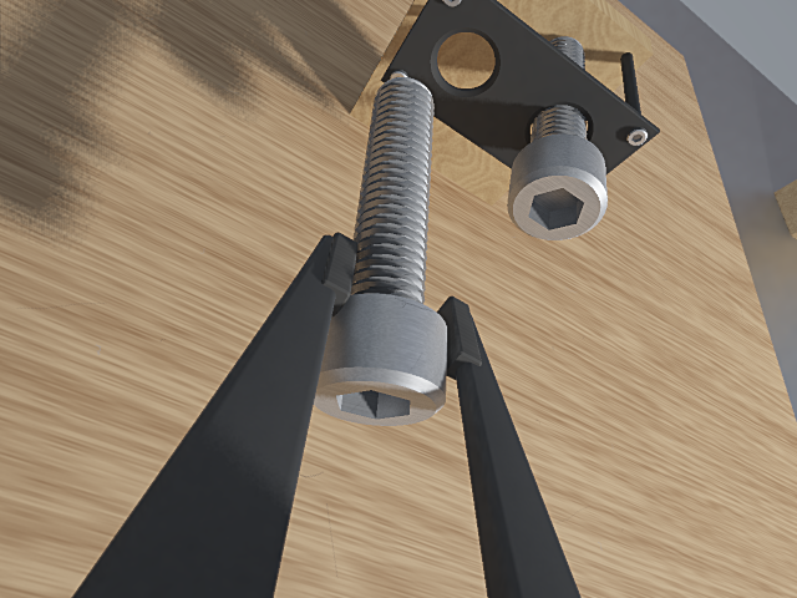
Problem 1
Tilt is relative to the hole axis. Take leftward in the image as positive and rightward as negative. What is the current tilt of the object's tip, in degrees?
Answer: 10°
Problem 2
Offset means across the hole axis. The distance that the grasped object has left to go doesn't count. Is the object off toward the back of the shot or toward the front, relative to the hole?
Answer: Toward the back
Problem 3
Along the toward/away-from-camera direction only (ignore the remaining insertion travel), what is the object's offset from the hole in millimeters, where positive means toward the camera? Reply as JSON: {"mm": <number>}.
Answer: {"mm": -5.9}
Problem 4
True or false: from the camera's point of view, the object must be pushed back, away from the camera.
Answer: False
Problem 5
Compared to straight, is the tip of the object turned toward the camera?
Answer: Yes
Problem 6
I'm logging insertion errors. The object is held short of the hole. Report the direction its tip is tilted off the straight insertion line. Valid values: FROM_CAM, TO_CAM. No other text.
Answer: TO_CAM
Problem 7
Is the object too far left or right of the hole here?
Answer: left
